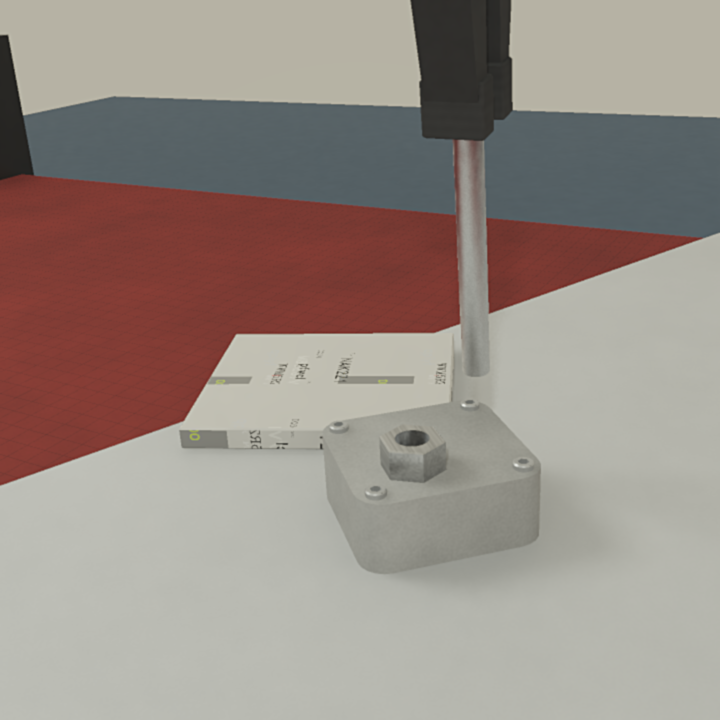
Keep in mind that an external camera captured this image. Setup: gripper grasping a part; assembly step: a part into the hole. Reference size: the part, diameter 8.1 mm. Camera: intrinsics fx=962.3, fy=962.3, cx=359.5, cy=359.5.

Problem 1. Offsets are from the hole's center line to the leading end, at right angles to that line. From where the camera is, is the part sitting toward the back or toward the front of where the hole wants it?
back
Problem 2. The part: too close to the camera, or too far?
Too far
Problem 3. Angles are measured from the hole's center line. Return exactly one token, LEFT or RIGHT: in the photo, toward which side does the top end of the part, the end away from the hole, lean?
LEFT
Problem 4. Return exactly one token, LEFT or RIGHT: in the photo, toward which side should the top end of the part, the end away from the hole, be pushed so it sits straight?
RIGHT
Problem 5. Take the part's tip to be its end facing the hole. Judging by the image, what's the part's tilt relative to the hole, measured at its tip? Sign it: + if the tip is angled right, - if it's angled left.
2°
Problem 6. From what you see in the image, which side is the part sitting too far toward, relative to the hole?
The right
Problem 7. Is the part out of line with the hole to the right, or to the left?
right
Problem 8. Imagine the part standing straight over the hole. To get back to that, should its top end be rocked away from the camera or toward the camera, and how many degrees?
Away from the camera, 8 degrees.
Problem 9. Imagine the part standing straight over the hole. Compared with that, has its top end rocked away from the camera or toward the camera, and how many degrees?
Toward the camera, 8 degrees.
